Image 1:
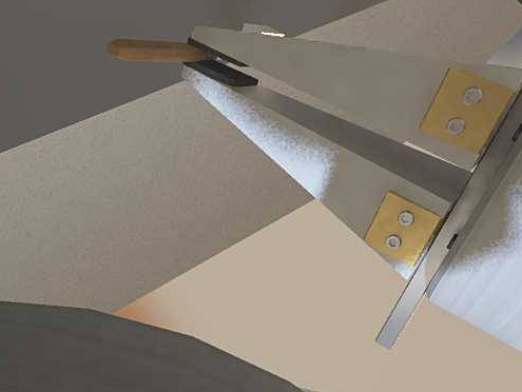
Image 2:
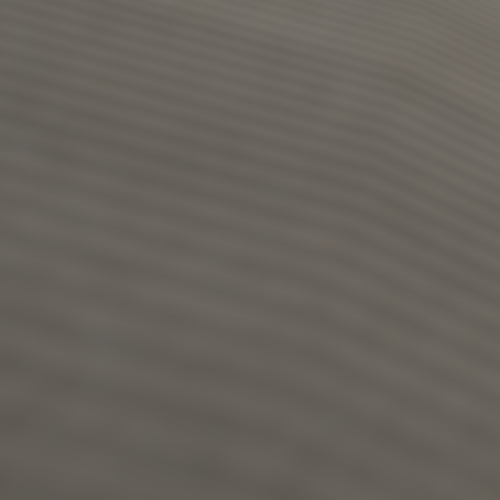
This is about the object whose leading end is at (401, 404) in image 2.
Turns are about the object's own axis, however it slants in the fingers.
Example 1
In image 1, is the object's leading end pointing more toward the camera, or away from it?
Toward
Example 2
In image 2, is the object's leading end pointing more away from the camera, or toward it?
Away
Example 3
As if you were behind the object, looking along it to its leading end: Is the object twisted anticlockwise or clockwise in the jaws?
Anticlockwise
